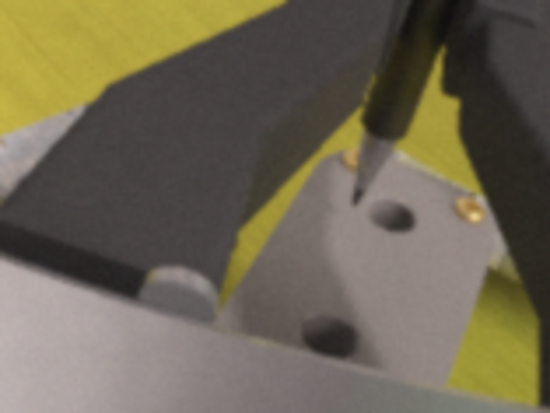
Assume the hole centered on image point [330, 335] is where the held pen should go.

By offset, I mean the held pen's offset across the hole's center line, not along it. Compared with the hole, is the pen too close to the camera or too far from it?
Too far
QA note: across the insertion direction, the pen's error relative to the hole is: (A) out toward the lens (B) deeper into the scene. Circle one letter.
B
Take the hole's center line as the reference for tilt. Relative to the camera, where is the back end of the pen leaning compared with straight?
Toward the camera
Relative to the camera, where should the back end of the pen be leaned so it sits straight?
Away from the camera
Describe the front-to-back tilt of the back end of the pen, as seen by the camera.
Leaning toward the camera
